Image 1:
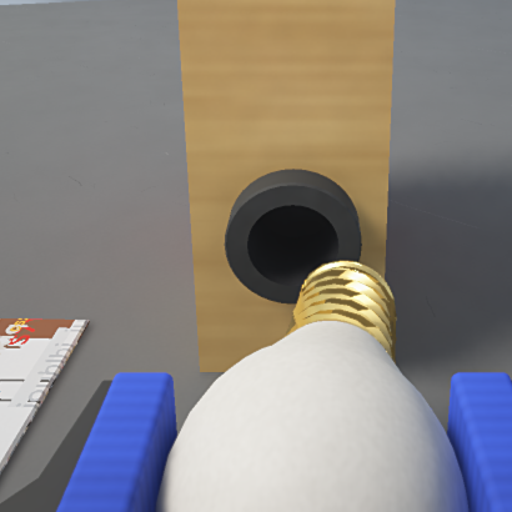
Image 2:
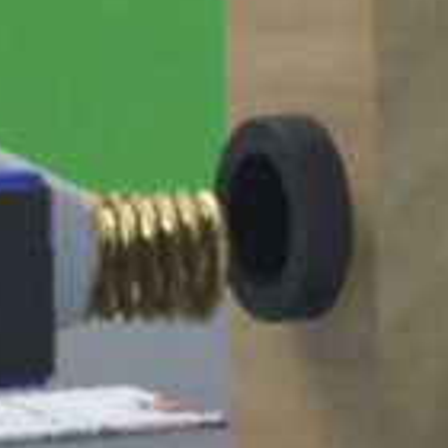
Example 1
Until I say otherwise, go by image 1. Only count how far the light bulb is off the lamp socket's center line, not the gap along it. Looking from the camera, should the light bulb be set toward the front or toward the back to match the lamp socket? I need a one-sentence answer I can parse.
It should be set toward the front.
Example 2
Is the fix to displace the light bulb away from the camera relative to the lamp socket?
No
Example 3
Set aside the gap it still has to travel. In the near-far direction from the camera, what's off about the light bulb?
It's too far from the camera.
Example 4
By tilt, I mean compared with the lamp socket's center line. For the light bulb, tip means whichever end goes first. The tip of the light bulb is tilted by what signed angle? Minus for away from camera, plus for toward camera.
-4°
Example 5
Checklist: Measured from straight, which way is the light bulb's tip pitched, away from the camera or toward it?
The tip is pitched 4° away from the camera.
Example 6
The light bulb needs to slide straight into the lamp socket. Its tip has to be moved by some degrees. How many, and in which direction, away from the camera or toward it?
4 degrees, toward the camera.
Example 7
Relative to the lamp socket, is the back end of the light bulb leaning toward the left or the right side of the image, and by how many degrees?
Toward the left side, 9 degrees
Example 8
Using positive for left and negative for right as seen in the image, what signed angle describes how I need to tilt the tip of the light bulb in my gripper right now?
9°
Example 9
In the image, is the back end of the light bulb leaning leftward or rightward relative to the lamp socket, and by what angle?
Leftward, 9°
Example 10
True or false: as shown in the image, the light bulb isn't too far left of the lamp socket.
True
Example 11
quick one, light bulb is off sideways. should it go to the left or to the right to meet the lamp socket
to the left
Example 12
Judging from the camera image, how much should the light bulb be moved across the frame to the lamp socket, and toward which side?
9.7 mm toward the left
